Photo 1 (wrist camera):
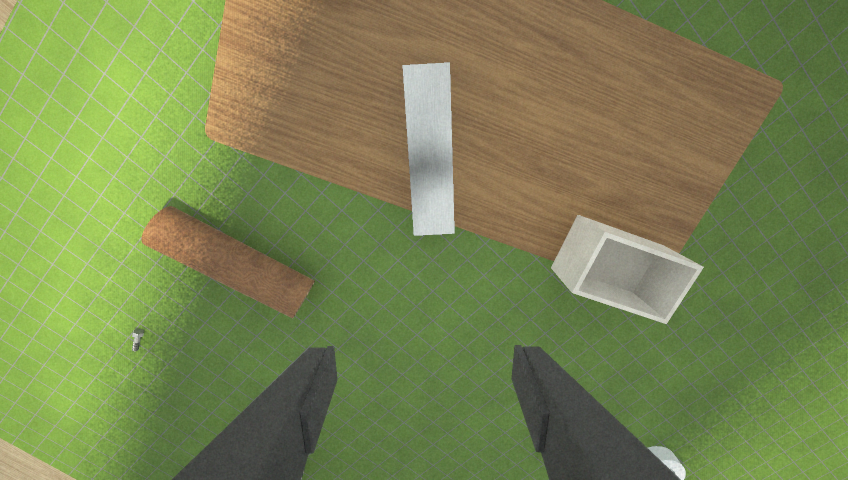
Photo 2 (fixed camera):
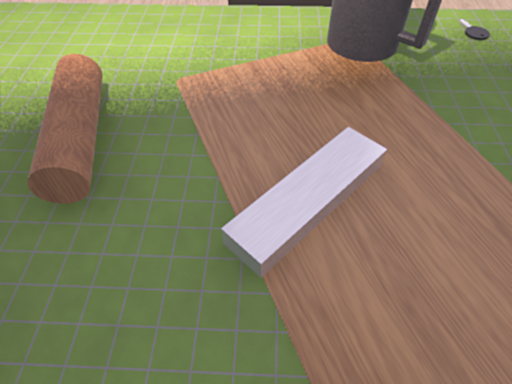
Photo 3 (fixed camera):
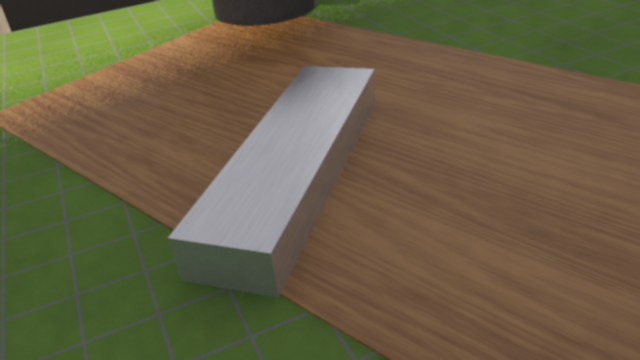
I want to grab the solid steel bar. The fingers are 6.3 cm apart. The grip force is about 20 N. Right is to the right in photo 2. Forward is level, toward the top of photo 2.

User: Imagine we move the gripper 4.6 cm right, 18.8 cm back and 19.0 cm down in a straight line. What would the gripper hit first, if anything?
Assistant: The tray
